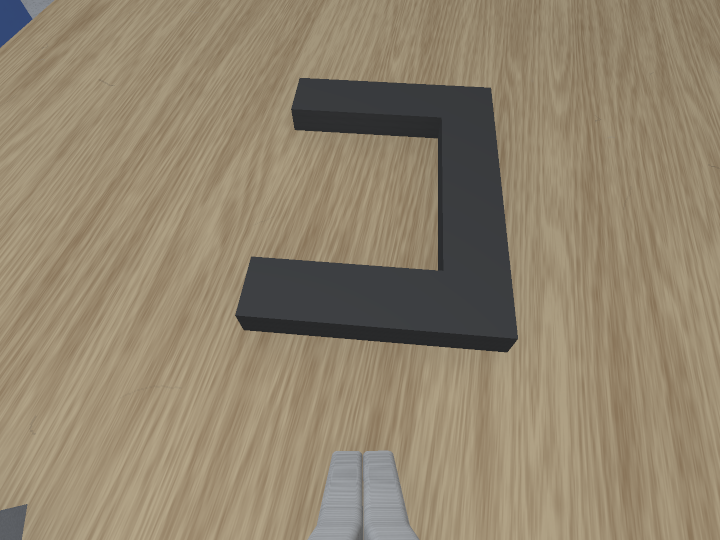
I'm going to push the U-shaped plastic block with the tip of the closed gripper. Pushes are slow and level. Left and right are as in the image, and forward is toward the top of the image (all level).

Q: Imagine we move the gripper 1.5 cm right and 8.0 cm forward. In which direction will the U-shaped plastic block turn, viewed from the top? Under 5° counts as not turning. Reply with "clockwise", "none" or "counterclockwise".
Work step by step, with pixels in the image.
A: The push goes from (362, 467) to (399, 258).
In the image, it goes mostly up.
The center of mass is at (410, 192).
The push's line passes through the center of mass.
Pushing up, through the center of mass, slides it with almost no turn.
Answer: none
